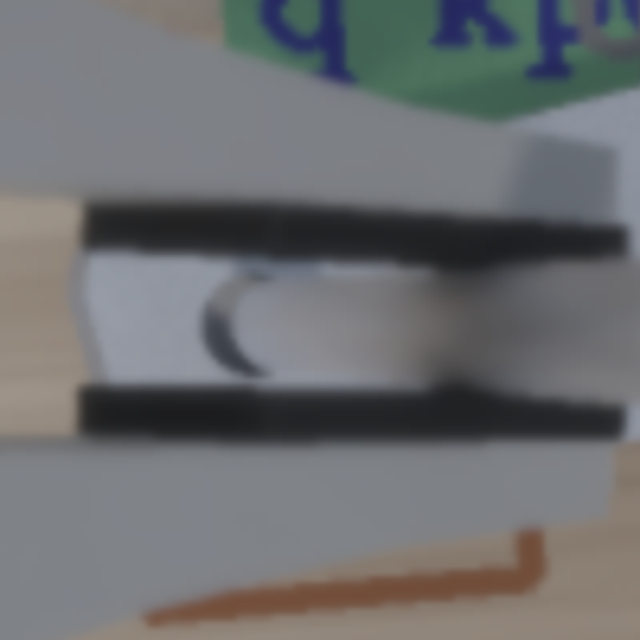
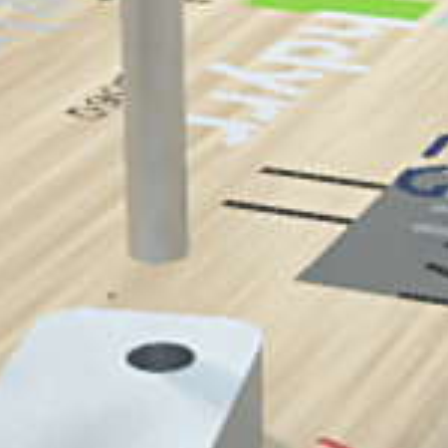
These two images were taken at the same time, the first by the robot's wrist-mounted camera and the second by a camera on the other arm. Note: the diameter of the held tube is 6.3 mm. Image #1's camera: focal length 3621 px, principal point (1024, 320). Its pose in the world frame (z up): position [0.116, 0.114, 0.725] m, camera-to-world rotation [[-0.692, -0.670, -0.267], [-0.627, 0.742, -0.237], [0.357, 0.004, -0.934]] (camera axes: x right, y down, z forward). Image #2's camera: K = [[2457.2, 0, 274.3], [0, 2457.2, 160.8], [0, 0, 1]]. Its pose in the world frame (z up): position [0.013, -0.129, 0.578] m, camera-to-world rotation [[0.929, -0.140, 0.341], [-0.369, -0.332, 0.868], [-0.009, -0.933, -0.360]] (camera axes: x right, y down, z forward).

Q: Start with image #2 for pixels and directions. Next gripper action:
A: It's lined up and straight, so slide it straight in.
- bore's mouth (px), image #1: (253, 325)
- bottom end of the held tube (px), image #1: (280, 325)
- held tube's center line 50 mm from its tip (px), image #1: (432, 328)
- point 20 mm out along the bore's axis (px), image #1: (302, 326)
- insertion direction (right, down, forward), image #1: [-0.36, 0.00, 0.93]
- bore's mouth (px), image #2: (160, 357)
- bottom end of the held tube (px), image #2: (158, 251)
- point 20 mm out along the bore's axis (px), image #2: (155, 176)
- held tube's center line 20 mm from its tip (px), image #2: (153, 64)
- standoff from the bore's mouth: 12 mm
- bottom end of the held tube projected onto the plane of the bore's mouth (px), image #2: (161, 357)
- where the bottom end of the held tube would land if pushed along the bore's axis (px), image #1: (252, 324)
